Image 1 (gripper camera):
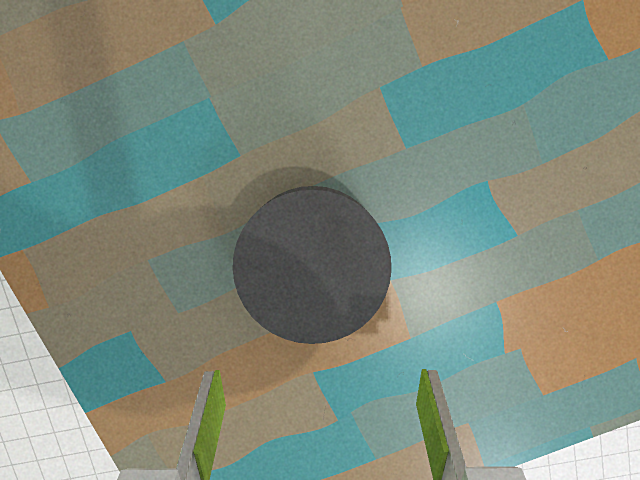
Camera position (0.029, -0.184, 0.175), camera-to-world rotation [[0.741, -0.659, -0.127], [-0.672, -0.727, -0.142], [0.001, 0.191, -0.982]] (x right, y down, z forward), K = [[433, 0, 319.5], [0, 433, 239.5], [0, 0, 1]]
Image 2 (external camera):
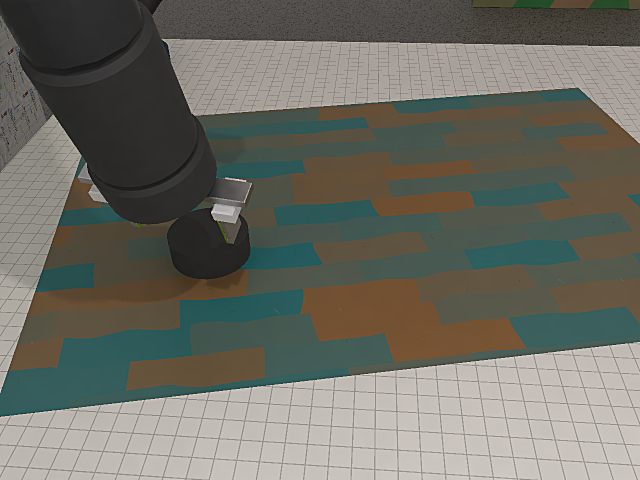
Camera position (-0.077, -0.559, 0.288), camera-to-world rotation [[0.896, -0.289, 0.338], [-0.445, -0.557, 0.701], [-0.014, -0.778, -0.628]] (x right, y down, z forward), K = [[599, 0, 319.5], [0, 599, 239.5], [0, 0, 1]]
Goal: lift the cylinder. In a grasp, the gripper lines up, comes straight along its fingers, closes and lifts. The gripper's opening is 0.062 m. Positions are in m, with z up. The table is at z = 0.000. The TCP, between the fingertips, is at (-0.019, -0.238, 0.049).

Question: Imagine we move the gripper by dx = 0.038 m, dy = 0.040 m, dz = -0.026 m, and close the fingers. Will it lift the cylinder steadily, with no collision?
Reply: No.

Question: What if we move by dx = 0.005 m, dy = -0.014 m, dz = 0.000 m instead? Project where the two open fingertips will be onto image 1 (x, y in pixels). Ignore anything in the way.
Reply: (264, 408) and (458, 407)

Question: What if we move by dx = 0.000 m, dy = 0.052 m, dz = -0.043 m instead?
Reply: (154, 242) and (310, 241)

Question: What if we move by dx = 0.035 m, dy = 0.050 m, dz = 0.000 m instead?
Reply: (186, 197) and (399, 196)
